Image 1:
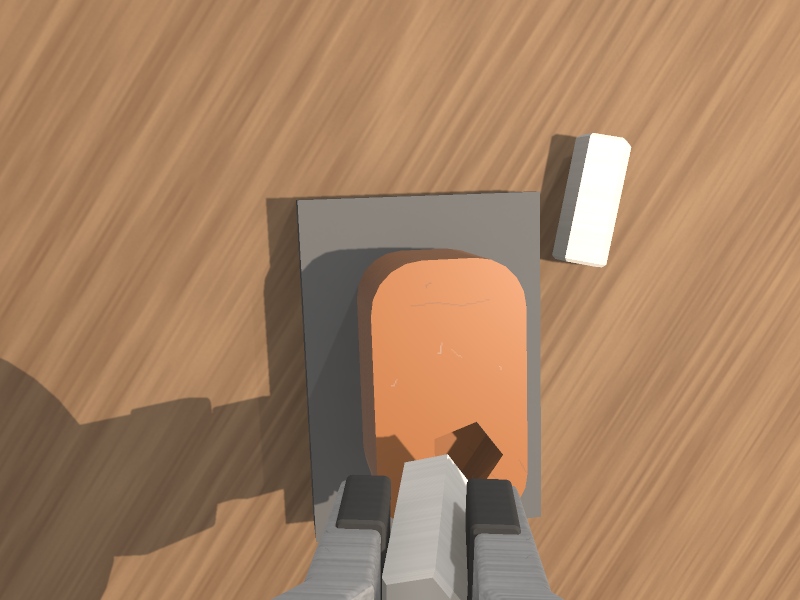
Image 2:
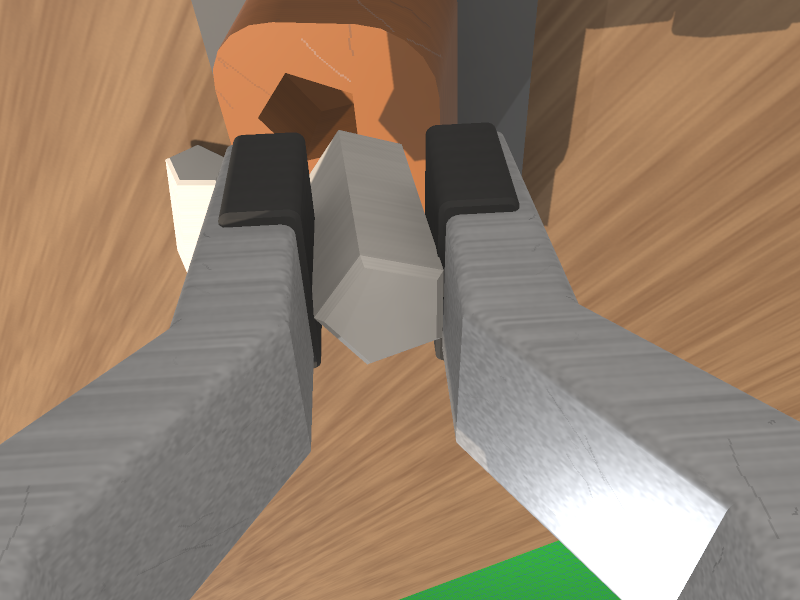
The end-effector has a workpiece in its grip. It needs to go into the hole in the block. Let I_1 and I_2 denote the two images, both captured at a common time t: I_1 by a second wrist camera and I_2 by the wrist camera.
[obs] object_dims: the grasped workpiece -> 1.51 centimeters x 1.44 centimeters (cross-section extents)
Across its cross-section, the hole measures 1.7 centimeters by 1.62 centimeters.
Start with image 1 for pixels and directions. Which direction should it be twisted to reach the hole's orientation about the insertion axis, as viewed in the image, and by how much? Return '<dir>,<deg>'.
counterclockwise,2
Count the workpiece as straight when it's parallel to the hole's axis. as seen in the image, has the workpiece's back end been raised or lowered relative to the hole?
it's been lowered.
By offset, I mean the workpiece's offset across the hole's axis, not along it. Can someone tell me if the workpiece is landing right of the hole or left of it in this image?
It's landing left of it.
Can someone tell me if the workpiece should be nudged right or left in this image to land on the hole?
It should be nudged right.
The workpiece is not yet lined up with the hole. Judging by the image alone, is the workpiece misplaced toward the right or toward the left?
Toward the left
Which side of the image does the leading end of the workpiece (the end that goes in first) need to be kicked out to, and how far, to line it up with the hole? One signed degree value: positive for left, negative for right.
16°
